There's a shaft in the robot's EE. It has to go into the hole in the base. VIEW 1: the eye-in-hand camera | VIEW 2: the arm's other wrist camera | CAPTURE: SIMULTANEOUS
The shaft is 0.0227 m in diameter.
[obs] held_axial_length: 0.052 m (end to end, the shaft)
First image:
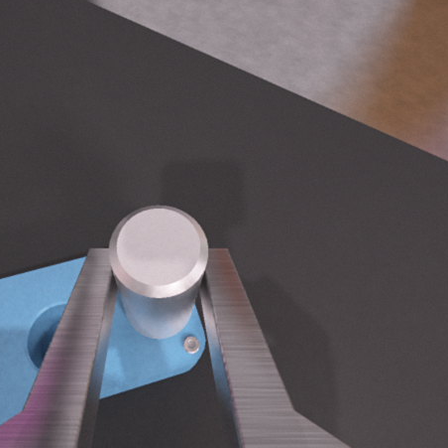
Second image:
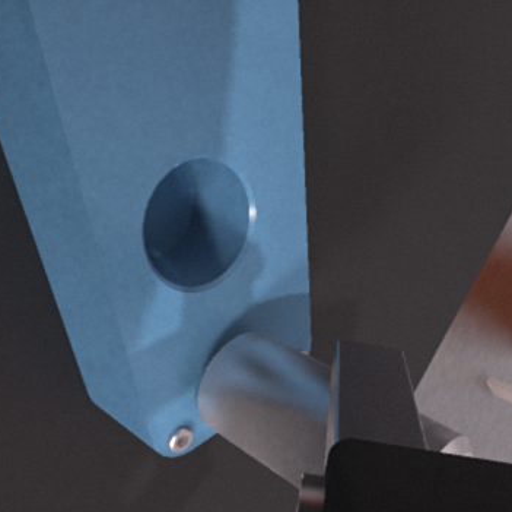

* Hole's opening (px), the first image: (61, 337)
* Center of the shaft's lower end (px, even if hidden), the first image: (158, 305)
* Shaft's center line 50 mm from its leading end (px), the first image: (158, 247)
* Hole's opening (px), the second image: (204, 226)
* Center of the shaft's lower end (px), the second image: (235, 378)
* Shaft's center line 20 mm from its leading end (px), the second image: (304, 419)
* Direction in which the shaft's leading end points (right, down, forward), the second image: [-0.78, -0.38, 0.51]
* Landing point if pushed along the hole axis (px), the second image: (231, 375)
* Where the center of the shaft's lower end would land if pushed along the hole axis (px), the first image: (158, 306)

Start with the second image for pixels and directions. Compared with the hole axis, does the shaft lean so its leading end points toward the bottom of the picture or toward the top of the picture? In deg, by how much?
0°

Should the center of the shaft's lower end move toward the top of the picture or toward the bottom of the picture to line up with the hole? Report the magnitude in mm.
Up, 23.1 mm

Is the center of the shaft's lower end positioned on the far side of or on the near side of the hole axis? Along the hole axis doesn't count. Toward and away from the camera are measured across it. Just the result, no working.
Far side

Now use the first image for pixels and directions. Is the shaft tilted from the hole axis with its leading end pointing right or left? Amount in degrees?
0°
